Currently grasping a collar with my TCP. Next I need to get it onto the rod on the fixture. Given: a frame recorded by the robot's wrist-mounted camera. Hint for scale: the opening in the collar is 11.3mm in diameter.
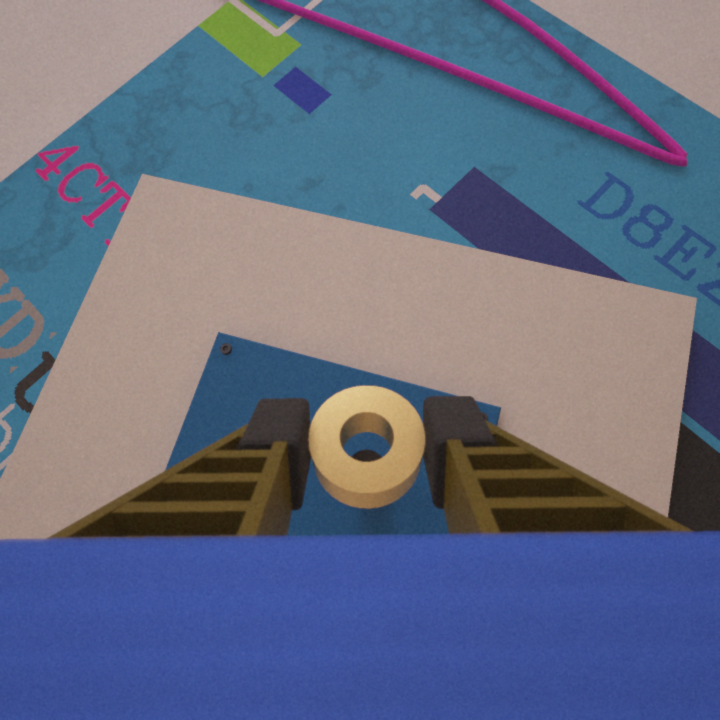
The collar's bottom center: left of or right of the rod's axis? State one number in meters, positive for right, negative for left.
+0.0014
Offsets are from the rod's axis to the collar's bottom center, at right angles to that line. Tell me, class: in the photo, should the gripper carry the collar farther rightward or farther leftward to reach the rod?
It should carry it farther leftward.
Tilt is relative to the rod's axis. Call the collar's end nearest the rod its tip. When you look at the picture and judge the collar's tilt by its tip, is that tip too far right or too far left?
The tip is too far left.
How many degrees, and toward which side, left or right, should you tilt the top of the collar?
3 degrees, left
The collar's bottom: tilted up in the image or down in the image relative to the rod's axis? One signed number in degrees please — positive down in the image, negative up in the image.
+16
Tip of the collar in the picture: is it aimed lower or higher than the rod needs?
lower
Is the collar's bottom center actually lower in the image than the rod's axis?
no
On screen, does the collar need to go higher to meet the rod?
No
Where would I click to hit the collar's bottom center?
(367, 455)
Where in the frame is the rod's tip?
(366, 469)
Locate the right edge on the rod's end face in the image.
(386, 469)
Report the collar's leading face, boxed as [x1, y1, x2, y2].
[313, 407, 420, 508]
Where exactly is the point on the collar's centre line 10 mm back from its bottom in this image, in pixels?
(366, 436)
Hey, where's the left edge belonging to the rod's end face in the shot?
(346, 469)
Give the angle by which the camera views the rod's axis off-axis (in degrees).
6°
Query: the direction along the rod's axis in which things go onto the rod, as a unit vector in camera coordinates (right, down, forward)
[0.07, 0.28, 0.96]
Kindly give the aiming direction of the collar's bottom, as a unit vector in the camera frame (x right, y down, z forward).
[0.02, 0.54, 0.84]
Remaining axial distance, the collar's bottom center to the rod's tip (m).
Hard to tell from nearly end-on: about 0.0170 to 0.0320 m. A side view would help.
